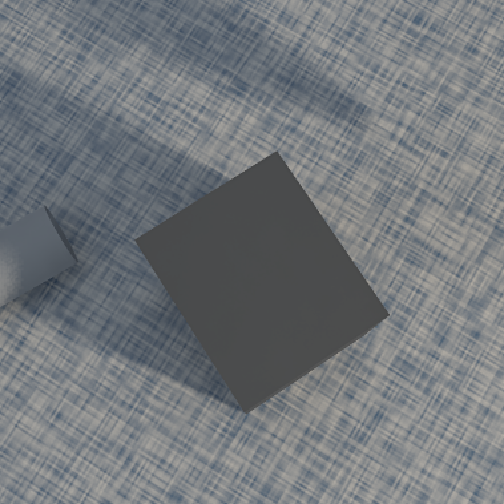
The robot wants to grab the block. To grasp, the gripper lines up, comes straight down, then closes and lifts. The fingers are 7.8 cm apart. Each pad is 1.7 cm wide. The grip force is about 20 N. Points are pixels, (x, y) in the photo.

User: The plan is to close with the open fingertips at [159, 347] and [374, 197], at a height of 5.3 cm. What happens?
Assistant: It's held firmly, and lifts cleanly.
